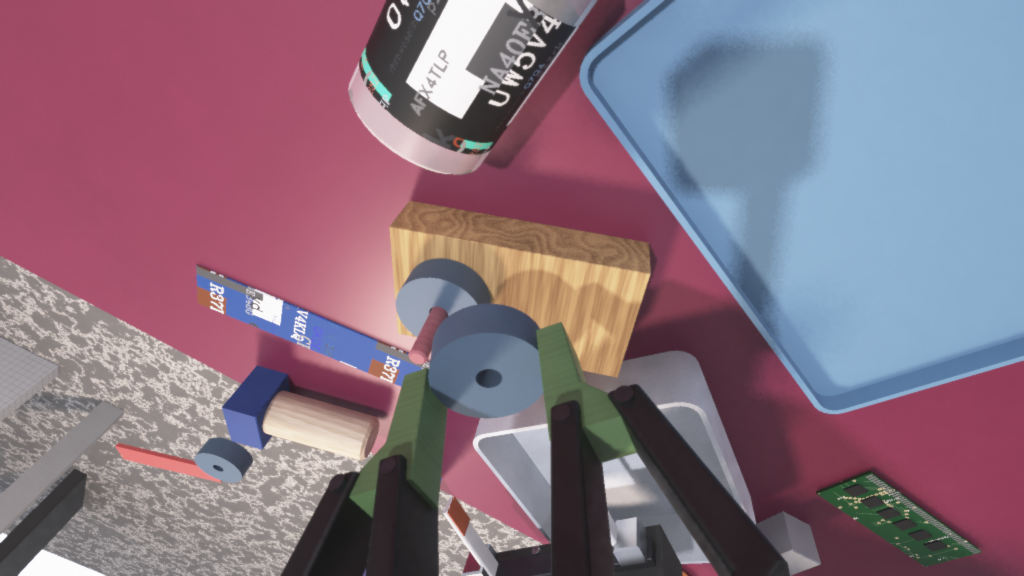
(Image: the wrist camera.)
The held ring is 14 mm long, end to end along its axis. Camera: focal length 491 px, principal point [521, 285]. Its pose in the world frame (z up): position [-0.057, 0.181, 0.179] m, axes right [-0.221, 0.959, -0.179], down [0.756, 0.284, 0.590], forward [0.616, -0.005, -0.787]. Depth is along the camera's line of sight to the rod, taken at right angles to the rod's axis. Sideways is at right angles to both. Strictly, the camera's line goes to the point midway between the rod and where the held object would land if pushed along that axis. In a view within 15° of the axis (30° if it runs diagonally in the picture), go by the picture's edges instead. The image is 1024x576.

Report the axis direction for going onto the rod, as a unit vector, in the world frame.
[0.00, 0.00, -1.00]

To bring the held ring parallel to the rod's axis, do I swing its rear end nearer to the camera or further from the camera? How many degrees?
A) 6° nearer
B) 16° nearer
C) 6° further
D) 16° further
C

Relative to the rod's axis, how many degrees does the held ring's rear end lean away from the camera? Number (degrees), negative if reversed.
-6

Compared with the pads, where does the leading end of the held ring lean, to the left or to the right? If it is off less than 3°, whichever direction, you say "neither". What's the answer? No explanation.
neither

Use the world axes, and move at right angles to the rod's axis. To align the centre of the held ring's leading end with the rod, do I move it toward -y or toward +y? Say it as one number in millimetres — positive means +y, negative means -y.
-24.2

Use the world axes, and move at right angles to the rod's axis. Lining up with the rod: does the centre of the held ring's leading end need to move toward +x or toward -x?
+x

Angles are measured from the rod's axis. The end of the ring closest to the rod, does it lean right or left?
It leans left.

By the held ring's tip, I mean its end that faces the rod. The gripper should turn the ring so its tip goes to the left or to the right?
So the tip goes to the right.

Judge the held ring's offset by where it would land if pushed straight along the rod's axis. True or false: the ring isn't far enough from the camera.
True

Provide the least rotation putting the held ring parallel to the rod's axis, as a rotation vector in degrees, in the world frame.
[13, 5, 0]

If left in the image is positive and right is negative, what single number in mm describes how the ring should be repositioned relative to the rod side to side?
+21.1 mm

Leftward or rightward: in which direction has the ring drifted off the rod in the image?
Rightward

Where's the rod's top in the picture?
[417, 358]

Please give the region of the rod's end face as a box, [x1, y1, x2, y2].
[410, 353, 424, 364]

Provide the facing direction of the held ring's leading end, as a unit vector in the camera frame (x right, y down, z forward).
[-0.05, -0.58, 0.82]

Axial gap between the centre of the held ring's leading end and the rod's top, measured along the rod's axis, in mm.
5.6 mm

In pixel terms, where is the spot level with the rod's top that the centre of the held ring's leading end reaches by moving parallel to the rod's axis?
[492, 335]
